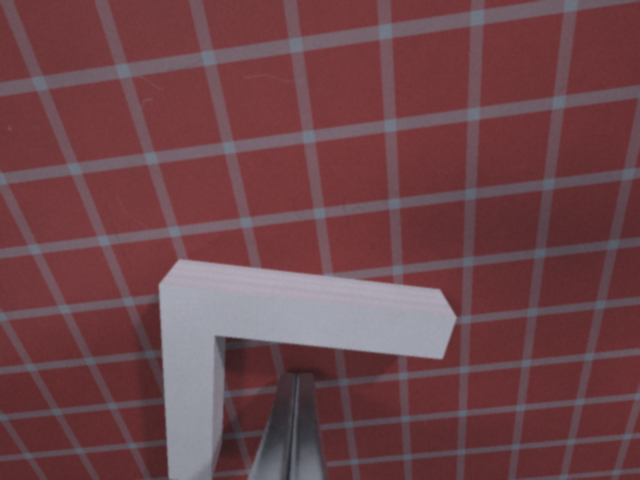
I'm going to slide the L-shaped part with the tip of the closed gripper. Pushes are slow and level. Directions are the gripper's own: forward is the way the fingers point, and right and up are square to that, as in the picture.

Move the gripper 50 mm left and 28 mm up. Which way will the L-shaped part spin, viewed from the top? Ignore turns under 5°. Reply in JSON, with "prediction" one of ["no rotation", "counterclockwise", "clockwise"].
{"prediction": "clockwise"}

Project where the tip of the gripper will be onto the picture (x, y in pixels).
[146, 322]

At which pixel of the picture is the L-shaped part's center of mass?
[255, 350]

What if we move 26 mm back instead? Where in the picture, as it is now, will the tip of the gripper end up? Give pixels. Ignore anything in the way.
[293, 446]
